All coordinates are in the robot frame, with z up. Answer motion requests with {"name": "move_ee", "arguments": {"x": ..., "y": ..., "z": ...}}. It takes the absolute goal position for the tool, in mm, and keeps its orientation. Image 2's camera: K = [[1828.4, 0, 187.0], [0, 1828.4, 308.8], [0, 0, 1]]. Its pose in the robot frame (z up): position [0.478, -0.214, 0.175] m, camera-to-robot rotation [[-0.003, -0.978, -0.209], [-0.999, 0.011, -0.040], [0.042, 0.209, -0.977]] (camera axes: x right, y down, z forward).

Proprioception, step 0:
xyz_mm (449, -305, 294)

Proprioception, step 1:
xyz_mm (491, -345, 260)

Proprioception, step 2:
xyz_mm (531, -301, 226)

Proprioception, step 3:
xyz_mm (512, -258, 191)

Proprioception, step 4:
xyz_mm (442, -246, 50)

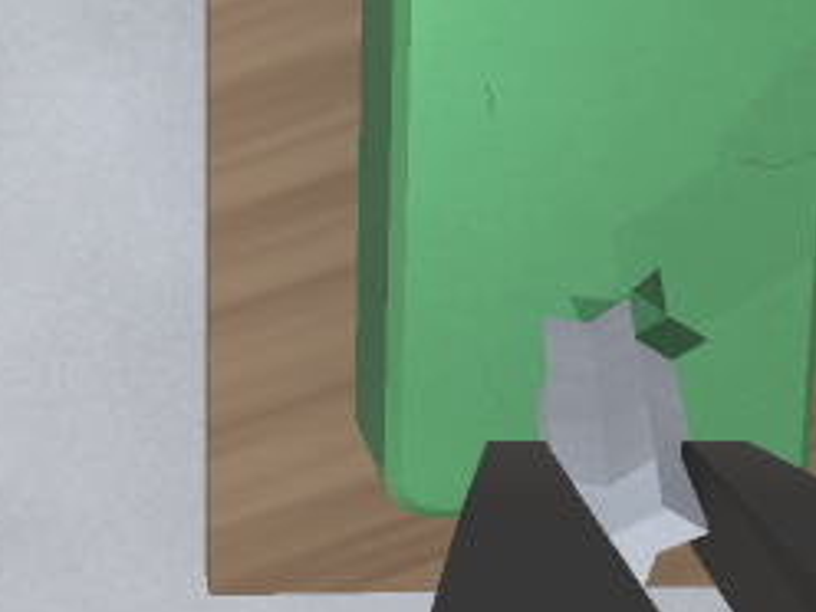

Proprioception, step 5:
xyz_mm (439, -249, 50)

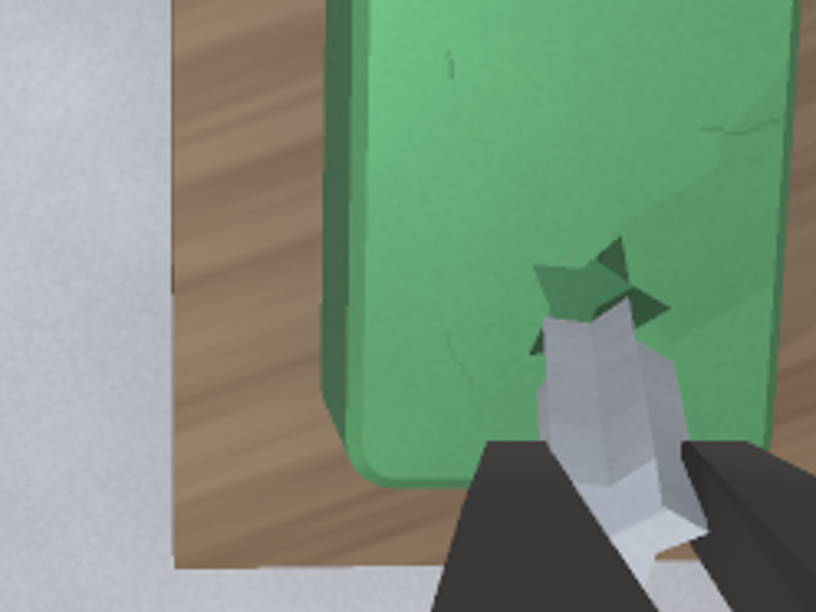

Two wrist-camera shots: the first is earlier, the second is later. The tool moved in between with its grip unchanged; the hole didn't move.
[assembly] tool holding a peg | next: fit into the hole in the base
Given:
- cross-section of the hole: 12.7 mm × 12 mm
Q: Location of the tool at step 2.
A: (531, -301, 226)
